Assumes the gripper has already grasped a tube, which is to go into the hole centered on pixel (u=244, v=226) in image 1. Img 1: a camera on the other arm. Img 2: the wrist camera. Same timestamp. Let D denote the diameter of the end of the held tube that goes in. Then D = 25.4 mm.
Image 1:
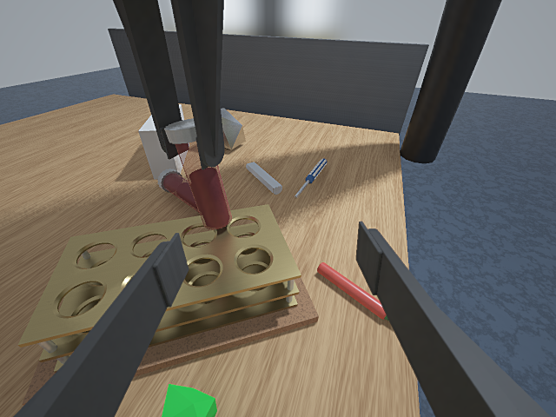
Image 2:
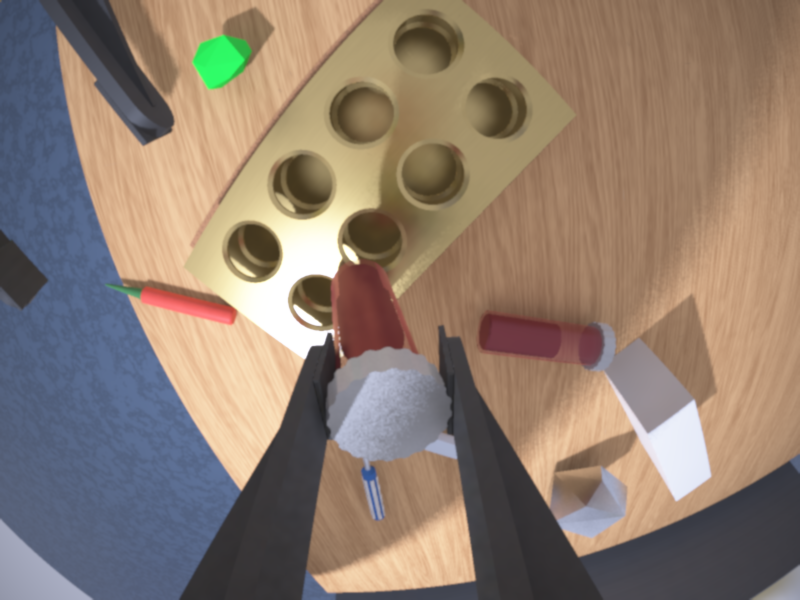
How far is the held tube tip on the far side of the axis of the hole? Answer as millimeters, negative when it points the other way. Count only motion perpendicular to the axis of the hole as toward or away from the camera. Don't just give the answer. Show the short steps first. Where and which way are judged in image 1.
Image 1: tip at [218, 221], hole at [244, 226]
Image 2: tip at [360, 285], hole at [318, 303]
Let g be the gap along the axis, d the offset away from image 1's camera, and s the offset to the right in image 1
s ≈ -21.9 mm
In image 1 it looks 6.2 mm out along the axis: 0.75 g + 0.66 d + 0.04 s = 6.2
In image 2 it looks 13.9 mm across the axis (right is positive): 0.93 d - 0.36 s = 13.9
Solving: g = 3.7 mm, d = 6.5 mm
Answer: 6.5
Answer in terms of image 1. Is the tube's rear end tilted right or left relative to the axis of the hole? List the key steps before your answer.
Tip at [218, 221]
50 mm back along its center line: [202, 169]
If it were straight, that would be at [210, 171]
The difference has a component of 8.1 px left
At about 1.34 px/mm, that's 8.1 / 1.34 = 6.0 mm
Its rear end leans asin(6.0 / 50) = 7° that way, so its tip points right
Answer: left
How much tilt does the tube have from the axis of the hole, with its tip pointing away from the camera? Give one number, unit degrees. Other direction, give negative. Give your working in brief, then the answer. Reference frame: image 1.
Tip at [218, 221]
50 mm back along its center line: [202, 169]
If it were straight, that would be at [210, 171]
The difference has a component of 3.7 px away from the camera
At about 0.63 px/mm, that's 3.7 / 0.63 = 5.9 mm
Its rear end leans asin(5.9 / 50) = 7° that way, so its tip points towards the camera
Answer: -7
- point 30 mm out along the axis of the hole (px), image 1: [241, 198]
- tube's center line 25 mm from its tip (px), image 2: [365, 311]
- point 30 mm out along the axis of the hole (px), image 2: [305, 337]
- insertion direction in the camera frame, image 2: [-0.01, -0.43, 0.90]
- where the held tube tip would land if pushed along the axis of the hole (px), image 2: [360, 282]
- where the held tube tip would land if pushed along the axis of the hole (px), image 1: [218, 224]
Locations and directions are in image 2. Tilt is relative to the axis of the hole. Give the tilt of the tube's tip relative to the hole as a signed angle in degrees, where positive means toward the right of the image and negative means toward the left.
-9°
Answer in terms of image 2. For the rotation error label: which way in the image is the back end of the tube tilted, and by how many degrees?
Right, 9°
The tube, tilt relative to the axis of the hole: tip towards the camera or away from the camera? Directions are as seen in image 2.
away
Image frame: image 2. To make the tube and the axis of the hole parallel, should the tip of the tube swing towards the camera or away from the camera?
towards
